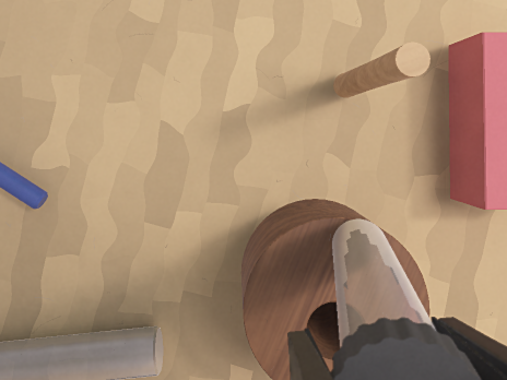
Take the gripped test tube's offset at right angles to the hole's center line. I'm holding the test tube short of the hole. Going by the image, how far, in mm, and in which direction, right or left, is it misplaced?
10.2 mm, right
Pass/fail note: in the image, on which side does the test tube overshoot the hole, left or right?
Right
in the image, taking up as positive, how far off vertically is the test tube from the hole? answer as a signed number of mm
+41.7 mm
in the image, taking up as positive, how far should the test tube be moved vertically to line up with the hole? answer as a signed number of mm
-41.7 mm
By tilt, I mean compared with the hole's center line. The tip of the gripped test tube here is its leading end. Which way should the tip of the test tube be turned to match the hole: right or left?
Left
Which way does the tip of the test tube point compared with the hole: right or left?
Right
